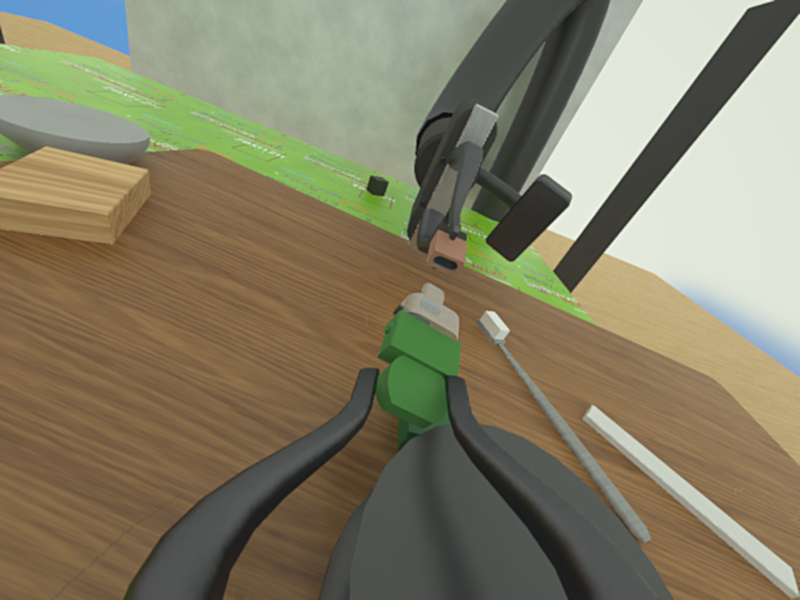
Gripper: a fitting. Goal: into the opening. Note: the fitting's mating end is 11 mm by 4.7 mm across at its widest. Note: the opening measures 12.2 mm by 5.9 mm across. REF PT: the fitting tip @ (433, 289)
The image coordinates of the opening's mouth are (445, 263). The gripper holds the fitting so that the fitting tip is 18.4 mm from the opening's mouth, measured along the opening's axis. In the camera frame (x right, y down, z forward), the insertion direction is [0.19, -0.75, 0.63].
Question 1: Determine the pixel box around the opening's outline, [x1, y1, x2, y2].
[433, 256, 456, 270]
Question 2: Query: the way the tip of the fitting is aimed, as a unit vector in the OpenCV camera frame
[0.21, -0.68, 0.70]
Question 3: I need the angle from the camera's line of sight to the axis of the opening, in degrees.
42°
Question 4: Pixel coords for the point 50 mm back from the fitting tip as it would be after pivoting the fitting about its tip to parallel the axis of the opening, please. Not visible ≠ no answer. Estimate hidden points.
(418, 389)
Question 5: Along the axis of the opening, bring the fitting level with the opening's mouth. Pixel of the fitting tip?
(438, 263)
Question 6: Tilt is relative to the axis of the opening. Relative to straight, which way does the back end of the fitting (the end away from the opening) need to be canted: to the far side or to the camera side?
Far side
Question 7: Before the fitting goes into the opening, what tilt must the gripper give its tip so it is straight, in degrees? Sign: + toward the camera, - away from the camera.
+5°
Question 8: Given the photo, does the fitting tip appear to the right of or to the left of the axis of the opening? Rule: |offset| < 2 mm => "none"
left
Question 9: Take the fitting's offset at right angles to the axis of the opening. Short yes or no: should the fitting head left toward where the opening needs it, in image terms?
No
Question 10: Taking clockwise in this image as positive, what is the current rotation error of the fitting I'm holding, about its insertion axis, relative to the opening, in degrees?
+9°
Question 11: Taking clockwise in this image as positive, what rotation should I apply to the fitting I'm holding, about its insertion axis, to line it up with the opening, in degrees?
-9°
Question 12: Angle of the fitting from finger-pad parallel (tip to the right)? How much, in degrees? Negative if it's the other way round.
+7
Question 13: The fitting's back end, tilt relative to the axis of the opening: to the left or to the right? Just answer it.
left
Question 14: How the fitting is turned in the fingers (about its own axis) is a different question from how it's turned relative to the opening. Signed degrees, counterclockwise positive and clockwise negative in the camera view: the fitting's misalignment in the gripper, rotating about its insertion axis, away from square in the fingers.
-28°
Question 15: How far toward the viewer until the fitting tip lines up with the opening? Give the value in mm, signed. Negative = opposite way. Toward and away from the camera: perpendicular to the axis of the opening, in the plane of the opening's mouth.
+0.6
